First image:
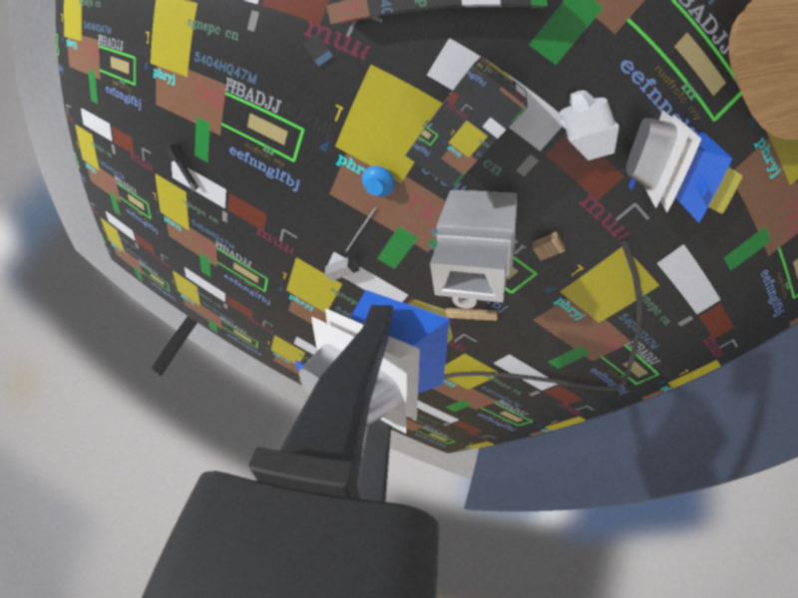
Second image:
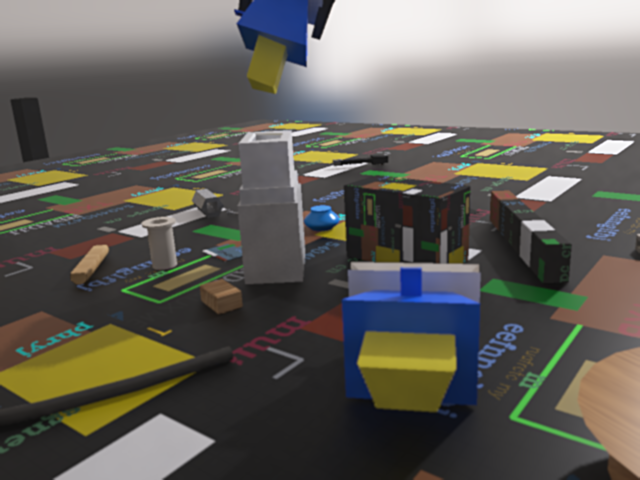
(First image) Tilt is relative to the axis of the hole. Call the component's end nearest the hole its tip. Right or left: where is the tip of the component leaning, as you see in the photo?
right
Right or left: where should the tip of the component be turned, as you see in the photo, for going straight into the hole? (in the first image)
left
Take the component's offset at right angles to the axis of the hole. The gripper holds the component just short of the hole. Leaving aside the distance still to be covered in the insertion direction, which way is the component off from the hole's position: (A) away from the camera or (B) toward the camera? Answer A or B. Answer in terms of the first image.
A
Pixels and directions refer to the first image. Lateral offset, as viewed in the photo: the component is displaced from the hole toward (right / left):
Left
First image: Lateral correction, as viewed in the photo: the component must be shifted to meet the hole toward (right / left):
Right
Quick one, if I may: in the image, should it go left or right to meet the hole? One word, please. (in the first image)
right
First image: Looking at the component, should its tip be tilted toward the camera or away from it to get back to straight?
toward
